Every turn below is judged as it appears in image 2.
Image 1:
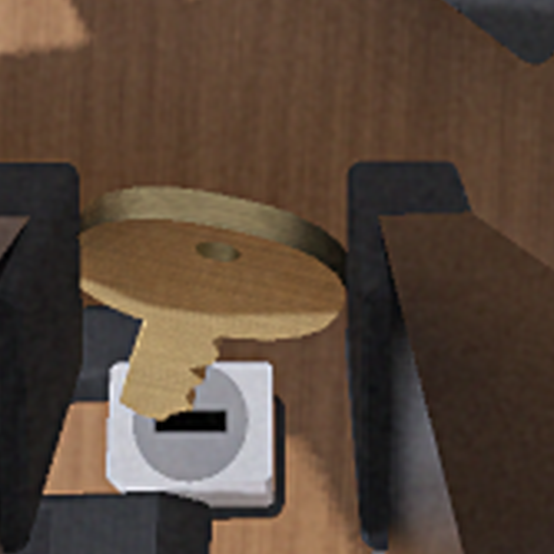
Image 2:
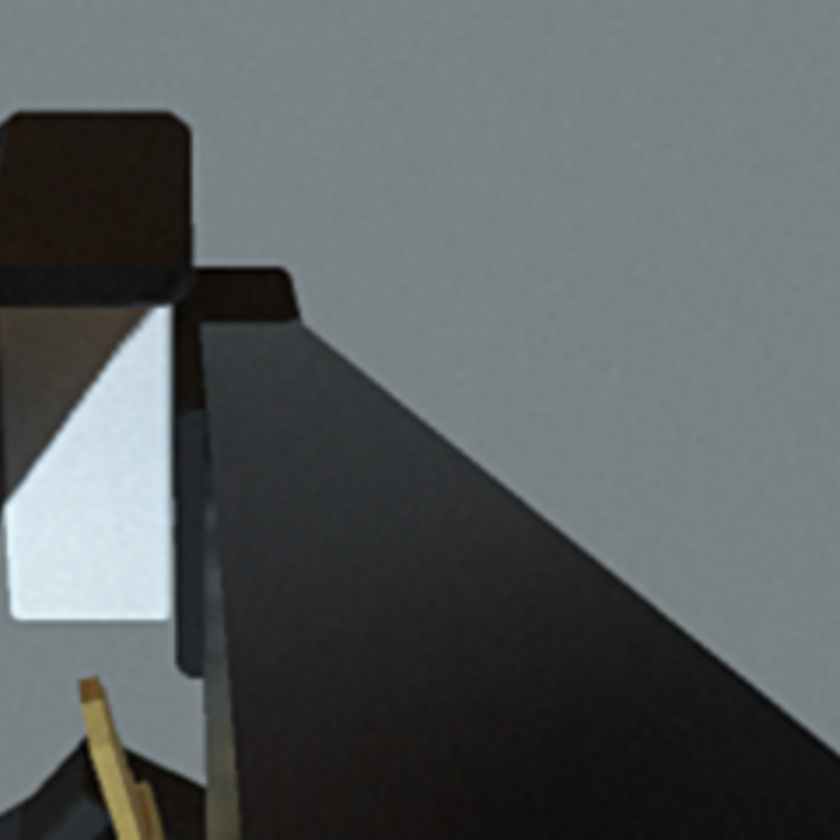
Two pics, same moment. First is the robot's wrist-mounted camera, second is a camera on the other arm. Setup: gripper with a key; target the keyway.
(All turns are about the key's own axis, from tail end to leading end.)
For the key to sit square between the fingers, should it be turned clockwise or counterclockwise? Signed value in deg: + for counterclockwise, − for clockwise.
-9
